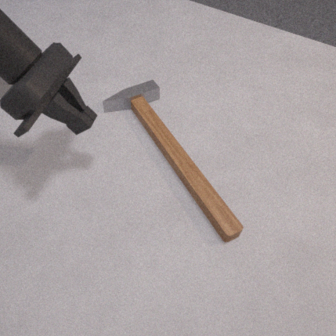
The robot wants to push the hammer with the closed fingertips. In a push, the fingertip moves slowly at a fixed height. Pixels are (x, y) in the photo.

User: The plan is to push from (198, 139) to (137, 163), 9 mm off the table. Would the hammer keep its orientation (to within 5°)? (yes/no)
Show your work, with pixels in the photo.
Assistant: In the photo, it goes mostly left.
The center of mass is at (140, 104).
The push's line passes below the center of mass.
Pushing left, below the center of mass, turns it clockwise.
Answer: no
